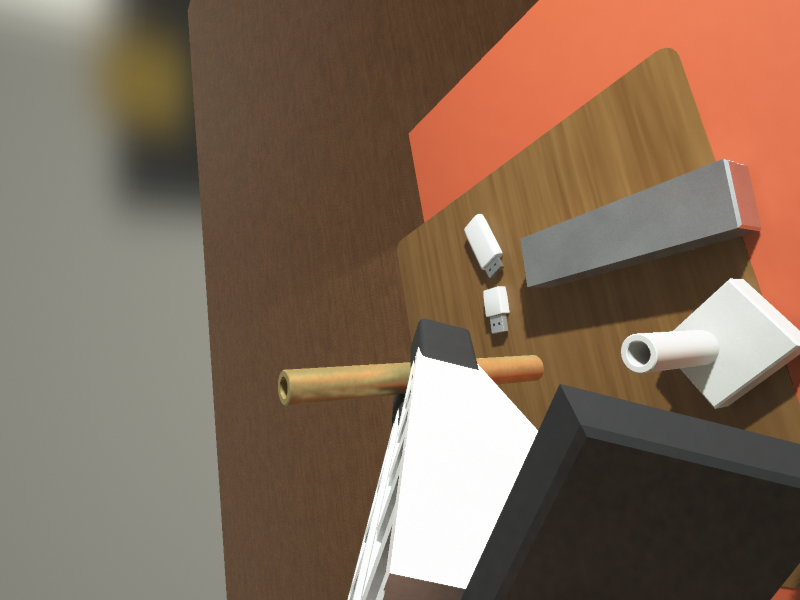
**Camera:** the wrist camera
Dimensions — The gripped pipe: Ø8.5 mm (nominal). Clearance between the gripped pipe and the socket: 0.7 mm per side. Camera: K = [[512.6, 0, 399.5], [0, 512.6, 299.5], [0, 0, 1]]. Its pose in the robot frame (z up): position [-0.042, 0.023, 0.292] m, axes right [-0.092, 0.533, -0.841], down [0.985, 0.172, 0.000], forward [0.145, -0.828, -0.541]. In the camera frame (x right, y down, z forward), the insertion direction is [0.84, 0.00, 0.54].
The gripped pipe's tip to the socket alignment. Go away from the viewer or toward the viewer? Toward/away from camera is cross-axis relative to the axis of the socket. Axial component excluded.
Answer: away

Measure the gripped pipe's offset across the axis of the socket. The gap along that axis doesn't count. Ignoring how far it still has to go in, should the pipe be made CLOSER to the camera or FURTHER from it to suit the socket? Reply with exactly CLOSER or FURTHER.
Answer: FURTHER

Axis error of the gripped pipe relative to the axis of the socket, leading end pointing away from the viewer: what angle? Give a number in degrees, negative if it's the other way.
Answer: 1

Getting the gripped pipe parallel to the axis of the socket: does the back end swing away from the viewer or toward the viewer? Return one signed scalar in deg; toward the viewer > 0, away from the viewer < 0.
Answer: -1

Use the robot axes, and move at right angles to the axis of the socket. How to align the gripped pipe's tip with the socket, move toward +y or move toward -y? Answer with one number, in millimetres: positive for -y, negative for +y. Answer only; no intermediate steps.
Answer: 2

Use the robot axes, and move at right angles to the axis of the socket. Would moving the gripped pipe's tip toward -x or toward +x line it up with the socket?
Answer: -x

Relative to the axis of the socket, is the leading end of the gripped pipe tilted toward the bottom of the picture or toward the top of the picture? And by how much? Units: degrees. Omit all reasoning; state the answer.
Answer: 1° down

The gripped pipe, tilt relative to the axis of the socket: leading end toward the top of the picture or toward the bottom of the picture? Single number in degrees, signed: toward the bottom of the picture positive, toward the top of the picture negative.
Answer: 1

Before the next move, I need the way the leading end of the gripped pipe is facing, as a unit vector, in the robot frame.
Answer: [0.02, -0.01, -1.00]

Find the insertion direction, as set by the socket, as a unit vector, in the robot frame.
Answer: [0.00, 0.00, -1.00]

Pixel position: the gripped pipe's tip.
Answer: x=533, y=367

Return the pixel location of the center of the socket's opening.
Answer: x=638, y=353

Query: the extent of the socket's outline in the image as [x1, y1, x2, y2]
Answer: [626, 341, 649, 365]

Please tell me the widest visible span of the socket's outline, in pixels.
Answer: 25

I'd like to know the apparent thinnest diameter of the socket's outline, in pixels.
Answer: 22

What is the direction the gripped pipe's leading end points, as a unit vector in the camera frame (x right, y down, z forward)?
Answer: [0.84, 0.02, 0.55]

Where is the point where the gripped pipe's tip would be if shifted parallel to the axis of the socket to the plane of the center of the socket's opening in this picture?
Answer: x=643, y=356
